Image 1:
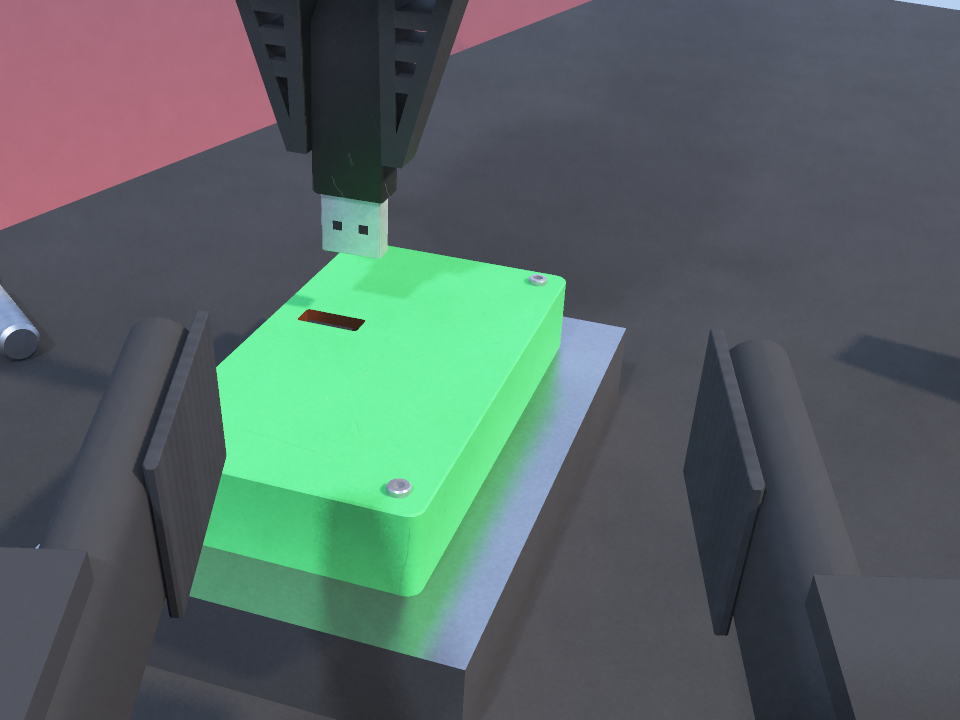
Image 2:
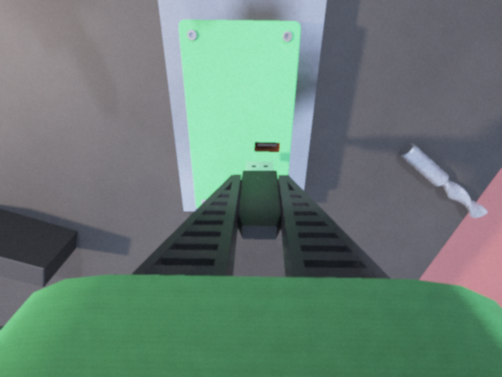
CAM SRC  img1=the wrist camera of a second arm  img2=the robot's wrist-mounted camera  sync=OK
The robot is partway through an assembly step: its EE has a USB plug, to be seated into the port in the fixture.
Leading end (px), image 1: (354, 250)
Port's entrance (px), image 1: (331, 319)
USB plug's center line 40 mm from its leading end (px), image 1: (354, 44)
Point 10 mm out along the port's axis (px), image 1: (330, 274)
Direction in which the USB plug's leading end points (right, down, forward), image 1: [-0.05, 0.87, 0.49]
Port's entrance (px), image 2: (267, 147)
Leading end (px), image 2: (259, 165)
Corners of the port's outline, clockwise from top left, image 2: (254, 141), (280, 142), (279, 152), (254, 151)
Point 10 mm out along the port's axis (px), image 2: (267, 155)
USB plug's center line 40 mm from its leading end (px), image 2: (259, 214)
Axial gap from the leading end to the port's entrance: 14.1 mm
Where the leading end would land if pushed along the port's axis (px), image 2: (259, 153)
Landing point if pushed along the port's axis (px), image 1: (355, 315)

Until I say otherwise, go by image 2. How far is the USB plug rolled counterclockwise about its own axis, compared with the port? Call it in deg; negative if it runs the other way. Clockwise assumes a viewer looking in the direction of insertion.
1

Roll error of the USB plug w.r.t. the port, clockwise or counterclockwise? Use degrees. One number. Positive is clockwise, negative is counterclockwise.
-1

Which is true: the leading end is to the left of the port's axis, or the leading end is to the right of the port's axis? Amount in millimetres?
Left, 3.7 mm

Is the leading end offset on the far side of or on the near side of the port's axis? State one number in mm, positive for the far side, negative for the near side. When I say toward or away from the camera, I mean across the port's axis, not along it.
3.4

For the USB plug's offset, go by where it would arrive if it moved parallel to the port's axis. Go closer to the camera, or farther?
Closer.
